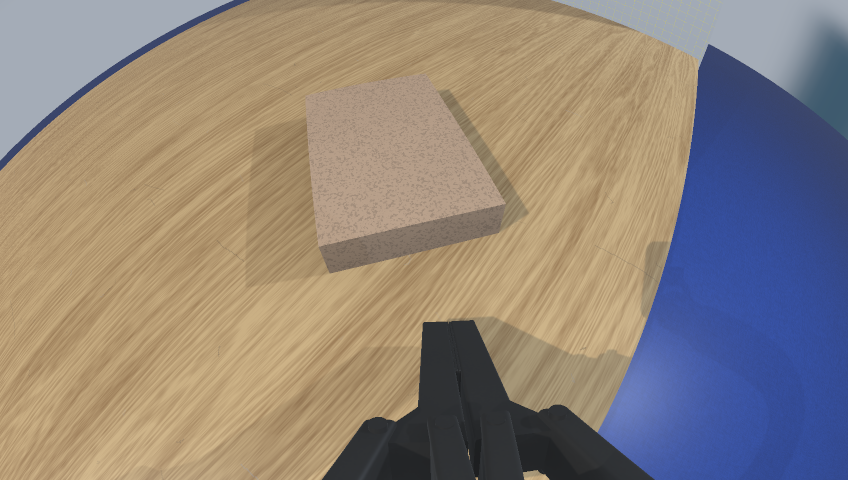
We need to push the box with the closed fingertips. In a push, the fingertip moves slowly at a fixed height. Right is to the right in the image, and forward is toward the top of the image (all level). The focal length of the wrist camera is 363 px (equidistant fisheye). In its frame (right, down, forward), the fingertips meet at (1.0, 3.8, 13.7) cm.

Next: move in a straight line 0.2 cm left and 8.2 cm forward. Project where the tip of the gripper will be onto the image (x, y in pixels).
(439, 185)

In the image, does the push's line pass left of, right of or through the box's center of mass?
Right of it

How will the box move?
It slides, and turns counterclockwise by about 10° (seen from above).
